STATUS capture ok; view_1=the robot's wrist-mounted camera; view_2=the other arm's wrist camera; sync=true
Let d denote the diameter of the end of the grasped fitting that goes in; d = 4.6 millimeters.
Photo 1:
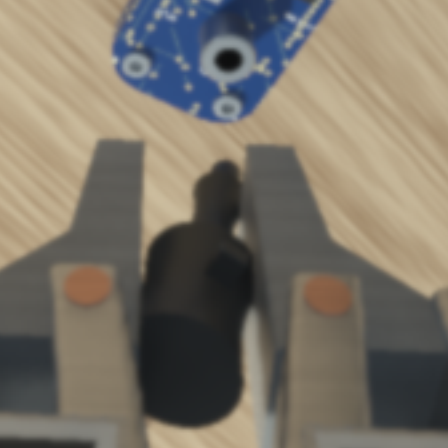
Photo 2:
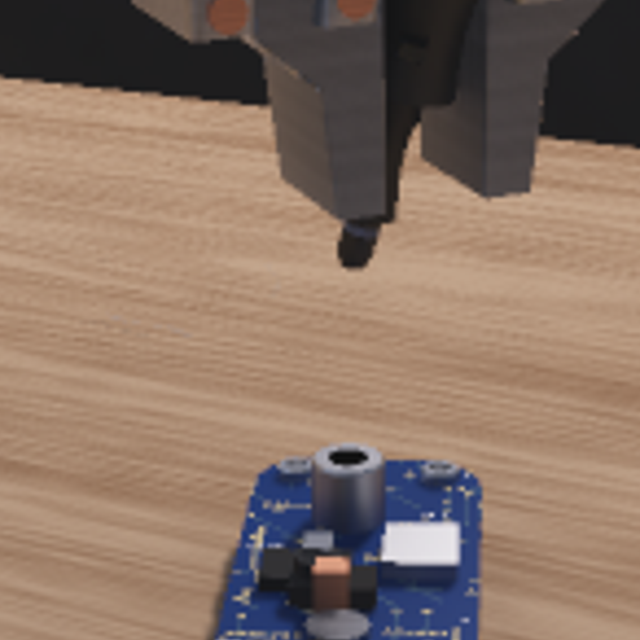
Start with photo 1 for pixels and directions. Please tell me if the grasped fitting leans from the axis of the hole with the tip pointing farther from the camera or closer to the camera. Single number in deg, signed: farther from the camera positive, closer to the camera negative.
11

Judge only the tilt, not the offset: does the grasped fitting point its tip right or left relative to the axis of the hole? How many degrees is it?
right, 10°

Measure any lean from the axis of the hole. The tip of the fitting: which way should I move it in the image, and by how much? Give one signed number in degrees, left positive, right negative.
10°

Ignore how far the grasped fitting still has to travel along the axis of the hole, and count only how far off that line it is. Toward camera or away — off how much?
2.3 mm away from the camera.

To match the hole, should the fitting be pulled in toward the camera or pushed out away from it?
Pulled in
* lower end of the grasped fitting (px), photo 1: (227, 168)
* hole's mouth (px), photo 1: (228, 60)
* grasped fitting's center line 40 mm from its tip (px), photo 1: (176, 371)
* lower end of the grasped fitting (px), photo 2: (351, 265)
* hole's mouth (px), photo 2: (348, 457)
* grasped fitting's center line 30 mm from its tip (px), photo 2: (413, 38)
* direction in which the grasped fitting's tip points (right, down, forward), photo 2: [-0.20, 0.87, 0.45]
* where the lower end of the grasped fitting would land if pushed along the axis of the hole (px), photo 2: (353, 447)
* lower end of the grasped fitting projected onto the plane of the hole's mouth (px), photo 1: (217, 73)
